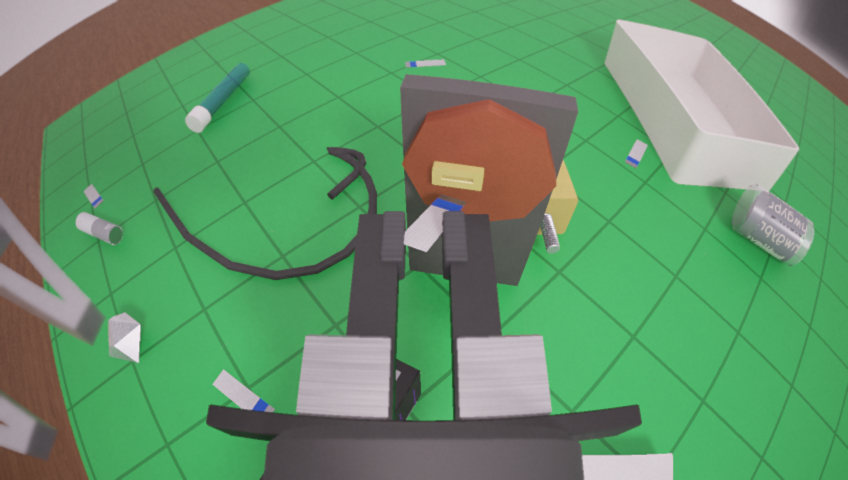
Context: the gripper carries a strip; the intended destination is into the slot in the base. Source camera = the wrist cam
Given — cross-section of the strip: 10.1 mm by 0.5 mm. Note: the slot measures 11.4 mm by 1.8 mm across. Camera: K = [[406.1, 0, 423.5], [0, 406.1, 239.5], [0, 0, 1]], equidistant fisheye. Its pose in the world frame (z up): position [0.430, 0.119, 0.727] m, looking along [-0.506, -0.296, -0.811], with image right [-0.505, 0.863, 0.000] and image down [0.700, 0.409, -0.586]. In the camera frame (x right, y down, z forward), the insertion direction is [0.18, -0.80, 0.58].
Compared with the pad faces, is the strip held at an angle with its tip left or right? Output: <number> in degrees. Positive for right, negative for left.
24
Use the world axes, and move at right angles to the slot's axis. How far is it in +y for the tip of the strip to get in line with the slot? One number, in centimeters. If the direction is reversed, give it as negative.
0.05
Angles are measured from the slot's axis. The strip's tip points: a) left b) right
b
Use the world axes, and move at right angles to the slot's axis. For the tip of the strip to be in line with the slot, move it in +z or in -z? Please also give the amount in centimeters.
+z, 0.76 cm
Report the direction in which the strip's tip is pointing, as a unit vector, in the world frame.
[-0.93, -0.08, -0.36]
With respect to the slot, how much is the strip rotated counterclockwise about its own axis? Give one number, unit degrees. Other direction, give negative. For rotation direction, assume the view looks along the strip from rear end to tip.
0
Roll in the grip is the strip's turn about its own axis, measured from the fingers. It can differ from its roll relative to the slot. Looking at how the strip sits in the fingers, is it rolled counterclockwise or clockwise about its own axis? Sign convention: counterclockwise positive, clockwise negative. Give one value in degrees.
-7
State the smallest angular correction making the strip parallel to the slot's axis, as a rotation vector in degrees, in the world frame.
[-7, 20, 15]
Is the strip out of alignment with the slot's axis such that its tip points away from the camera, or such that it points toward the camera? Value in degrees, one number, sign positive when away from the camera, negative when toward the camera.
21
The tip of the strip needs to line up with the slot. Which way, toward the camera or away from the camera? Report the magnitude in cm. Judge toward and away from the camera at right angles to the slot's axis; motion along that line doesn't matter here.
Toward, 0.77 cm
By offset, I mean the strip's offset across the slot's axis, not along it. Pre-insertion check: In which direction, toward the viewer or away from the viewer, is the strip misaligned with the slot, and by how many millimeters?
Away from the viewer, 7.7 mm
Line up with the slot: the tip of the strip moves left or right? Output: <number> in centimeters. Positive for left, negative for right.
-0.01
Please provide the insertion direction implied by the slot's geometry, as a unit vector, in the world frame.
[-0.94, -0.34, 0.00]
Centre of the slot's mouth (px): (457, 179)
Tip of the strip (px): (453, 198)
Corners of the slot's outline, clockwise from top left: (441, 175), (472, 179), (472, 183), (441, 178)
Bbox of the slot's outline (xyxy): [441, 175, 472, 183]
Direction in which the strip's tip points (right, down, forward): [0.40, -0.47, 0.78]
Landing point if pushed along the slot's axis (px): (454, 193)
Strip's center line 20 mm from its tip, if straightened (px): (445, 241)
